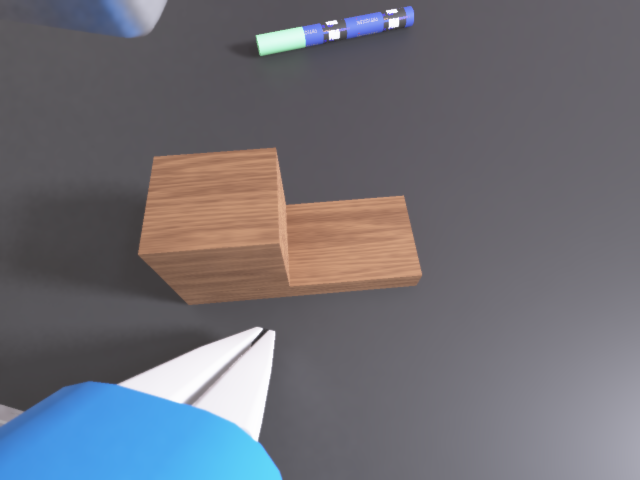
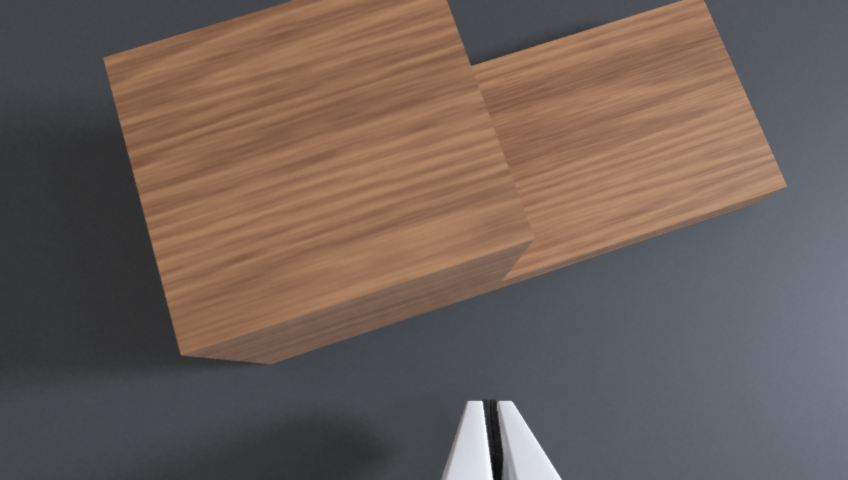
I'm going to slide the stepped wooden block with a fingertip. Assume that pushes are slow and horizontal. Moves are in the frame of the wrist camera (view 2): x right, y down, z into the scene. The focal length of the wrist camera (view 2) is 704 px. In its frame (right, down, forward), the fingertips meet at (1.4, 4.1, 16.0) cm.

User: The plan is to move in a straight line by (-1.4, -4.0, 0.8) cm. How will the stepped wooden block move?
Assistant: It slides along with almost no turn.
